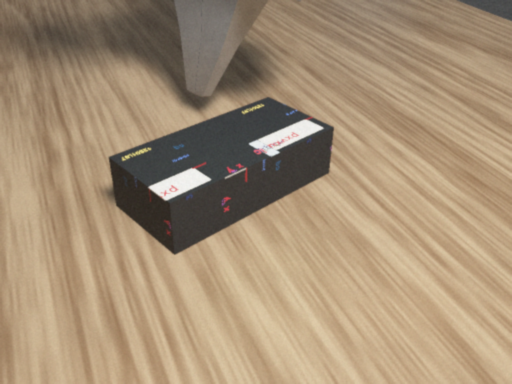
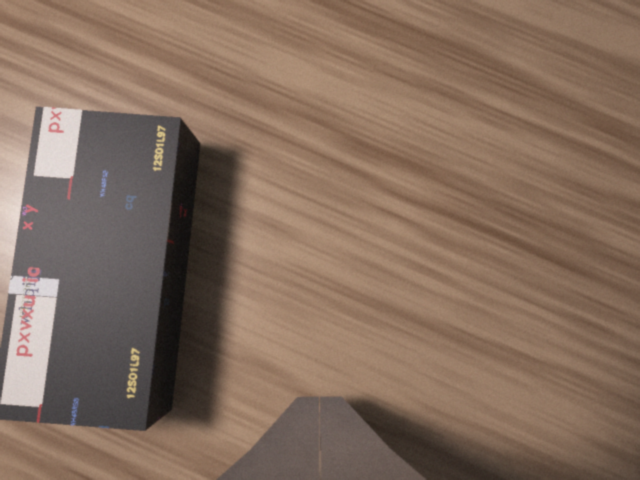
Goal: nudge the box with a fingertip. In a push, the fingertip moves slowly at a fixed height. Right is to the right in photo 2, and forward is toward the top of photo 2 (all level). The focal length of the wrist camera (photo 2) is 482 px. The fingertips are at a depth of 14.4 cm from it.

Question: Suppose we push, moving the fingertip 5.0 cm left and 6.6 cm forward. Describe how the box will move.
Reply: It slides, and turns counterclockwise by about 20° (seen from above).

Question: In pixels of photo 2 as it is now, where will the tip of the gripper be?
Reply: (160, 186)

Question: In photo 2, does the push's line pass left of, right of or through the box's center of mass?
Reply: Right of it
